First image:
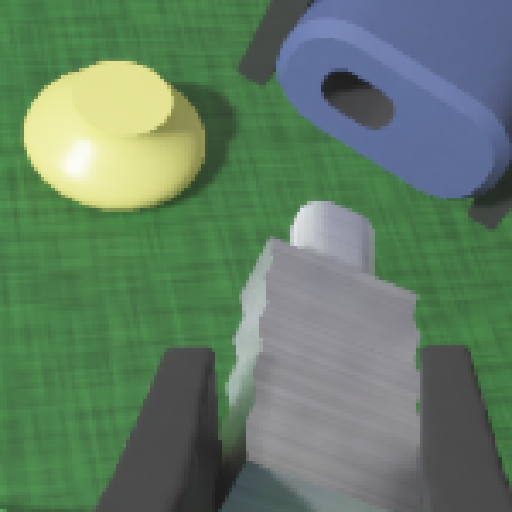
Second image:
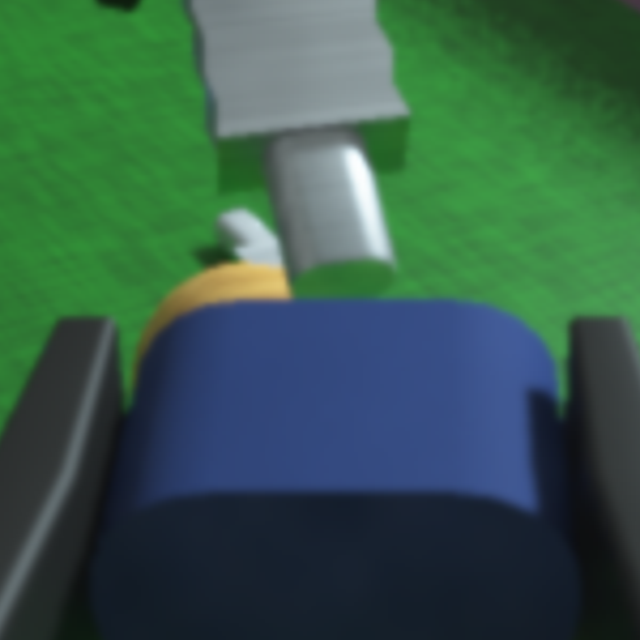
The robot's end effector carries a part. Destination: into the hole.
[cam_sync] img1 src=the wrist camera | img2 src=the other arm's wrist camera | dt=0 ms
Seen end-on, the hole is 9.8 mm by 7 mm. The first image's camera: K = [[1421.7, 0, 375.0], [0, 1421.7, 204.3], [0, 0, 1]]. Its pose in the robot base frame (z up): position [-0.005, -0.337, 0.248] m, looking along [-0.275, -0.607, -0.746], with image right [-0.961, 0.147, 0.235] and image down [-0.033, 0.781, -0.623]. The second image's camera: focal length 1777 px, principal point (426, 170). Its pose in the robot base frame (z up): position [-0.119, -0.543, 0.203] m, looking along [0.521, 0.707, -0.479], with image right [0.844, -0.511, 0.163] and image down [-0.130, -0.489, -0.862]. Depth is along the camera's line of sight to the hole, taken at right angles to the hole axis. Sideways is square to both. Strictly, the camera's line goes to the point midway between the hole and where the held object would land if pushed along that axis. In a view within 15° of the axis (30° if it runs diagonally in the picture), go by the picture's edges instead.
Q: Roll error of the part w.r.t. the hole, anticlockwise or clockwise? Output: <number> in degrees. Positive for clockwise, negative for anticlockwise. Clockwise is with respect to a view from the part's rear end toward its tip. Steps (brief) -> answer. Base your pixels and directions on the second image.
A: Across its tip, its midline runs from (291, 290) to (394, 276)
Matched to the hole, that would run from (291, 291) to (394, 274)
So it's rolled about 2° anticlockwise
Answer: -2
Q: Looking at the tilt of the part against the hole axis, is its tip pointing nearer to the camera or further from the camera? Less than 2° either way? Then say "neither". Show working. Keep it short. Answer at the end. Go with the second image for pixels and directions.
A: Tip at (342, 283)
30 mm back along its center line: (283, 29)
If it were straight, that would be at (355, 116)
The difference has a component of 97.4 px nearer to the camera
At about 9.08 px/mm, that's 97.4 / 9.08 = 10.7 mm
Its rear end leans asin(10.7 / 30) = 21° that way, so its tip points further from the camera
Answer: Further
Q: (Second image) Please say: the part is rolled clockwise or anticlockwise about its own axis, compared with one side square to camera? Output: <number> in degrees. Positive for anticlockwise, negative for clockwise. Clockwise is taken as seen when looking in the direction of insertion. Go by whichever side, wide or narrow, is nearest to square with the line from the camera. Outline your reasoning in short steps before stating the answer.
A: Across its tip, its midline runs from (291, 290) to (394, 276)
Square to the camera, that would run from (291, 295) to (394, 271)
So it's rolled about 10° anticlockwise
Answer: 10
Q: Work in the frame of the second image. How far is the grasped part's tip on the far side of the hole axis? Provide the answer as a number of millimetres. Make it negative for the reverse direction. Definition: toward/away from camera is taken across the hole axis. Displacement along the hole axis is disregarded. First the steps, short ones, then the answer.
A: The second image: tip at (342, 283), hole at (407, 385)
The first image: tip at (333, 229), hole at (357, 99)
Let g be the gap along the axis, d the offset away from the second image's camera, and s the offset to the right in the second image
s ≈ -5.6 mm
In the second image it looks 8.6 mm out along the axis: 0.6 g - 0.8 d - 0.03 s = 8.6
In the first image it looks 14.3 mm out along the axis: 0.7 g + 0.72 d + 0.04 s = 14.3
Solving: g = 17.8 mm, d = 2.8 mm
Answer: 2.8
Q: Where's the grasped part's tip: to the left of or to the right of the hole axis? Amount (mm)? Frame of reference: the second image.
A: Left, 5.6 mm
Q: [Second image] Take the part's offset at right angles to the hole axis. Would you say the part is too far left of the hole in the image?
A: Yes
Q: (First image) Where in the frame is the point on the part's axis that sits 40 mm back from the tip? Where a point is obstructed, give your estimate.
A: (320, 446)
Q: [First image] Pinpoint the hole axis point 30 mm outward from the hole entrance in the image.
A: (255, 261)
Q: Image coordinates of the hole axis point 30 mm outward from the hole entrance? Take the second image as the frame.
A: (410, 185)
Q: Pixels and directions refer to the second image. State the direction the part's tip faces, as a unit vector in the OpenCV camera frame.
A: [0.22, 0.77, -0.60]
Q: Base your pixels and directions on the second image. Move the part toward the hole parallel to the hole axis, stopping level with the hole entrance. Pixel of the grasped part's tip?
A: (333, 412)
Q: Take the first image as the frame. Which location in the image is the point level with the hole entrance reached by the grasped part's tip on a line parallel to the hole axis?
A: (388, 136)
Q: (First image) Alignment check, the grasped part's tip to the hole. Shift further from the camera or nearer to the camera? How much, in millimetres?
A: Nearer, 2.7 mm
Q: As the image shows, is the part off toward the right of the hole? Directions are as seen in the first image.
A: Yes
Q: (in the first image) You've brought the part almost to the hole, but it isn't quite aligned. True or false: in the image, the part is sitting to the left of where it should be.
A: False
